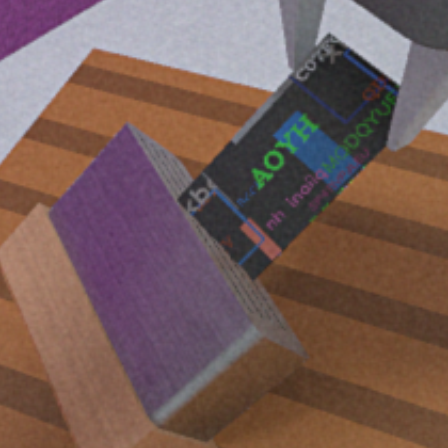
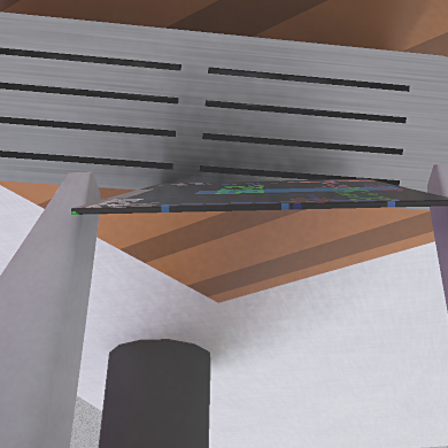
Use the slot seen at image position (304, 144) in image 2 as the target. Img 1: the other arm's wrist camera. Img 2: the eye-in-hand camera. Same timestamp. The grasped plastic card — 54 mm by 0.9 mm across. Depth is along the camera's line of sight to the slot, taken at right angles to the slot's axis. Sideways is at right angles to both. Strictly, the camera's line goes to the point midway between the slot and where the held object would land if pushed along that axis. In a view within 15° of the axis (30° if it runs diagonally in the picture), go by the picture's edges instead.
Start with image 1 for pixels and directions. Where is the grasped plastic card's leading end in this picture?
[213, 238]
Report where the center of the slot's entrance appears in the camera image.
[232, 271]
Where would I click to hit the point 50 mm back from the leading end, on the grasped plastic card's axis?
[304, 142]
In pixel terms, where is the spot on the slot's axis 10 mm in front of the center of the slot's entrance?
[251, 254]
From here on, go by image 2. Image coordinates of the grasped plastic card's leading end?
[263, 182]
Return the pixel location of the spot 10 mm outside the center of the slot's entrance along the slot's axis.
[312, 148]
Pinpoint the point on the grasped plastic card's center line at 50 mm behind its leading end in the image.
[263, 193]
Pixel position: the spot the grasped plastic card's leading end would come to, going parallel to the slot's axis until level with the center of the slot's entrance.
[261, 180]
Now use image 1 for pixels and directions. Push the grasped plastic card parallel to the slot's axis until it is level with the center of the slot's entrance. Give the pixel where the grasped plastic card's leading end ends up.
[207, 245]
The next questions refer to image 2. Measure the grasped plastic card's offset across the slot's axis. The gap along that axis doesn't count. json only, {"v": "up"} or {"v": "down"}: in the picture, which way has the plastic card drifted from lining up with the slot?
{"v": "down"}
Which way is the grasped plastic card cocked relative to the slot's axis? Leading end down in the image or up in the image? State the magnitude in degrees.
down, 7°
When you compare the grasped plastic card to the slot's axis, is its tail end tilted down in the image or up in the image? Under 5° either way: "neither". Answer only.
up
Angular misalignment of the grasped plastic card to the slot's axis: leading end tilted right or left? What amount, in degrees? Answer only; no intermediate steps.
right, 8°
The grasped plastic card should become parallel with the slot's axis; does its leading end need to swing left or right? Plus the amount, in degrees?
left, 8°
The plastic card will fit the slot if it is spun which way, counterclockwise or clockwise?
clockwise
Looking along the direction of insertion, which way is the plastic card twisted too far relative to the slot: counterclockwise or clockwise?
counterclockwise
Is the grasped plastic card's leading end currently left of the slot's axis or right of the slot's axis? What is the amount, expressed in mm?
left, 11.6 mm
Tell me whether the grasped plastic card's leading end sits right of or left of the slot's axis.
left
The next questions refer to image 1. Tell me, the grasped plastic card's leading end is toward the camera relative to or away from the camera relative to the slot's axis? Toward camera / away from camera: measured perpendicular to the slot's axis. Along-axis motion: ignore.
toward
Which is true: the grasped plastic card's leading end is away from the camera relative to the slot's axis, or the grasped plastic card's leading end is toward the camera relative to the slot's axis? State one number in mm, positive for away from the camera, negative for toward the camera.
-1.6
